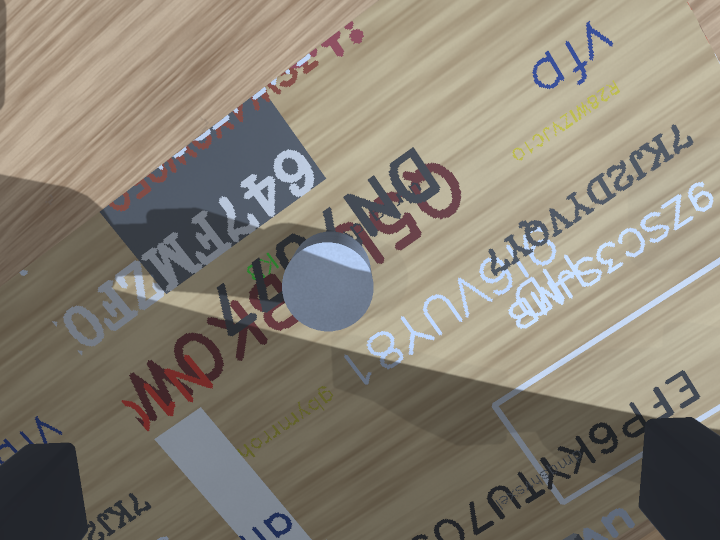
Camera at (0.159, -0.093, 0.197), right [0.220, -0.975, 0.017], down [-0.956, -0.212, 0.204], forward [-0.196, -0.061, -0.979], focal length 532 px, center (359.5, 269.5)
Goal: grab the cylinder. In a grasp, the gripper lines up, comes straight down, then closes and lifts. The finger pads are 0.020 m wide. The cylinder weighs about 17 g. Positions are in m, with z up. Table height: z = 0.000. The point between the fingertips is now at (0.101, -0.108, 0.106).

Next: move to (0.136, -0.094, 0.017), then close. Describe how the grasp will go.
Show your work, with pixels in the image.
Open fingertips: (180, 231) and (494, 219)
Their height above the table: 0.017 m
Way in: clear.
The fingers overlap it by 0.010 m from their tips.
They meet a corner or a slope.
That's too steep for friction to hold.
Answer: It slips out as the fingers close.

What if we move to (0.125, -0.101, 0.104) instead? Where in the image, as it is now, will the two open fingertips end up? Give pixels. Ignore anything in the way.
(62, 363) and (641, 341)

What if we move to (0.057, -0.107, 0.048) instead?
(151, 498) and (493, 484)
